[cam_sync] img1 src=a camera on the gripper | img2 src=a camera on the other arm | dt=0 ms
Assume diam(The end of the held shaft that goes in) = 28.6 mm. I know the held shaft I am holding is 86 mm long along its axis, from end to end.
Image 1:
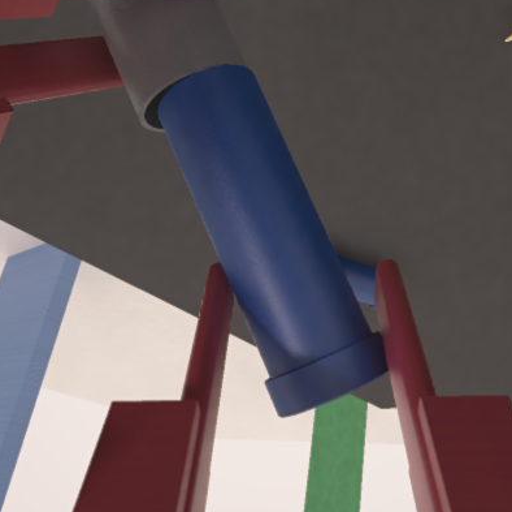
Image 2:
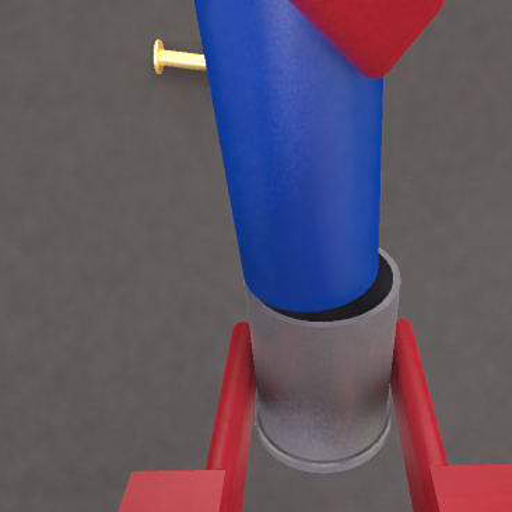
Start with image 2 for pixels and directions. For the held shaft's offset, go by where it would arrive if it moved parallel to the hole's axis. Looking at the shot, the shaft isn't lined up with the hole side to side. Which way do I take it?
Right
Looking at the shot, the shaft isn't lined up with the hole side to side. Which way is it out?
Left
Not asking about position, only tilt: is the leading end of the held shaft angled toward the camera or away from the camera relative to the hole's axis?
Away
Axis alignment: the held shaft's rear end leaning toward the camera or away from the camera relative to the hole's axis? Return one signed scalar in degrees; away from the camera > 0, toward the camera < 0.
-1.9
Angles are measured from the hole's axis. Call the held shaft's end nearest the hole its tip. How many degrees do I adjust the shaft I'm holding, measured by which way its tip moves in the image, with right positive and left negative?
-2.3°
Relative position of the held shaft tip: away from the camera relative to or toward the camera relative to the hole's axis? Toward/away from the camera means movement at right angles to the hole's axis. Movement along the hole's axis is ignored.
Away
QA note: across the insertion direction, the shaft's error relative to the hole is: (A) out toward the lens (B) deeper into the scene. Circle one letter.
B
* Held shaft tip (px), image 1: [207, 98]
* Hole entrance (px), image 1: [196, 100]
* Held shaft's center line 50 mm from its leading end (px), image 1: [280, 264]
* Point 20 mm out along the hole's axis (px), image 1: [224, 166]
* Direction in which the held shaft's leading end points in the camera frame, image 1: [-0.40, -0.91, 0.12]
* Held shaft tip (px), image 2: [310, 266]
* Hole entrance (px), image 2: [322, 275]
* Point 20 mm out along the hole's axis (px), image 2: [321, 189]
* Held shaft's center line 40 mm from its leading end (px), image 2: [295, 71]
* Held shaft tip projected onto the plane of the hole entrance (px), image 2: [310, 270]
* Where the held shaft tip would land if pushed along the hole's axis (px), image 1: [206, 95]
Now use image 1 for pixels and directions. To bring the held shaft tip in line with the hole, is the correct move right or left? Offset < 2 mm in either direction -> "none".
Left
